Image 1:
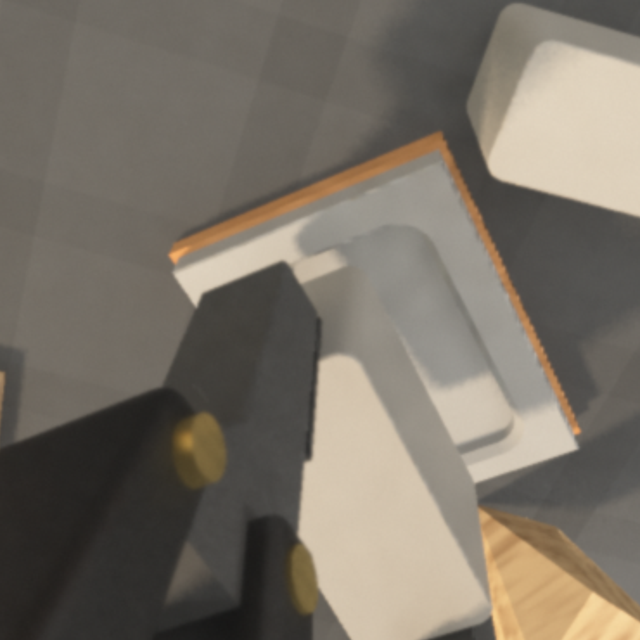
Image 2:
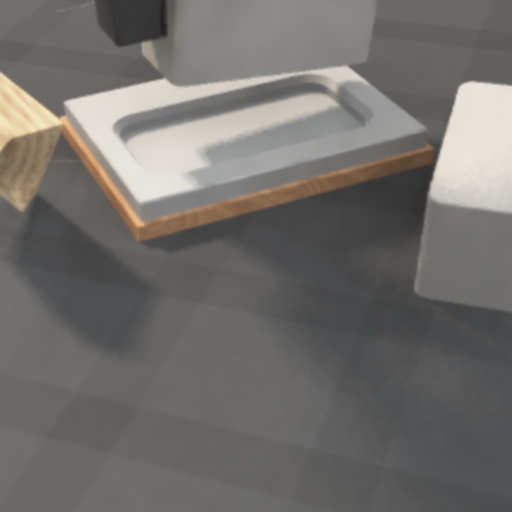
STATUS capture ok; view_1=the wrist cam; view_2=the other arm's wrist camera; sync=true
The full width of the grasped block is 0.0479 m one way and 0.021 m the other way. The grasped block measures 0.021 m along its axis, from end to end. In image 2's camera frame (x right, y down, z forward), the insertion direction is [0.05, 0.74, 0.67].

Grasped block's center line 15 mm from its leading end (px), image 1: (360, 477)
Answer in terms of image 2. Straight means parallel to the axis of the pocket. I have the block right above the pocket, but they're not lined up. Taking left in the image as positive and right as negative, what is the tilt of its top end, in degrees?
-5°
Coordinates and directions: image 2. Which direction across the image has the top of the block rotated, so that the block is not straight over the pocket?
Right
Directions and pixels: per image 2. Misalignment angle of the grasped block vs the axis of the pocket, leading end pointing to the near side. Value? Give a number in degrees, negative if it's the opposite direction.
2
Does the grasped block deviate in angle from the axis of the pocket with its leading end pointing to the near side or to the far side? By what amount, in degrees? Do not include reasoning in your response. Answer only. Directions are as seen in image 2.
Near side, 2 degrees
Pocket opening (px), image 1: (405, 363)
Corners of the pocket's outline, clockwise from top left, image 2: (112, 121), (319, 73), (375, 119), (154, 175)
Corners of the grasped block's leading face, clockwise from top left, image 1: (239, 307), (359, 259), (479, 491), (367, 528)
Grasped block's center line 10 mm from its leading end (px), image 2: (259, 11)
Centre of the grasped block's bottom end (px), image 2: (254, 56)
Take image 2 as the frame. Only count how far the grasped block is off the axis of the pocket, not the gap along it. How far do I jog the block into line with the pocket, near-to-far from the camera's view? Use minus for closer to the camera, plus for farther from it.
-7.6 mm
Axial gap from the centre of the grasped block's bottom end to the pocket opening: 11.7 mm
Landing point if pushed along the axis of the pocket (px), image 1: (363, 351)
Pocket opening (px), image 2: (242, 120)
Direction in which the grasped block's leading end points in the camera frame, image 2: [-0.05, 0.76, 0.65]
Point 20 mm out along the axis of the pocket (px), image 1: (413, 458)
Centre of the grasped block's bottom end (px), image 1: (363, 402)
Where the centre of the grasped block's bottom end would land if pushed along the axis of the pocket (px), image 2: (254, 104)
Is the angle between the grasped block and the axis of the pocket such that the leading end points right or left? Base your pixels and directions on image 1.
Right
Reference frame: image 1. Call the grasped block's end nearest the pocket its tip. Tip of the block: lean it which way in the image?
Left
